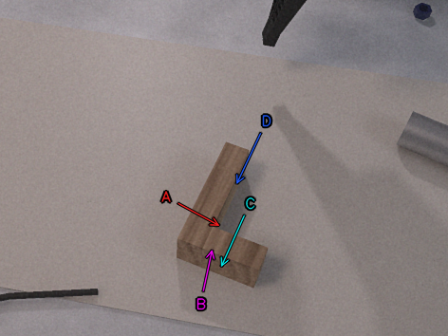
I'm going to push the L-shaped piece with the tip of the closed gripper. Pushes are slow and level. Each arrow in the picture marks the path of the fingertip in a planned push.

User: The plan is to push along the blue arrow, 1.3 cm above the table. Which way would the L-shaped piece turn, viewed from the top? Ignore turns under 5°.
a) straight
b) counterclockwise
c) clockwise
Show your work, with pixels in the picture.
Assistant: The push goes from (260, 133) to (237, 182).
In the picture, it goes mostly down.
The center of mass is at (219, 219).
The push's line passes through the center of mass.
Pushing down, through the center of mass, slides it with almost no turn.
Answer: a
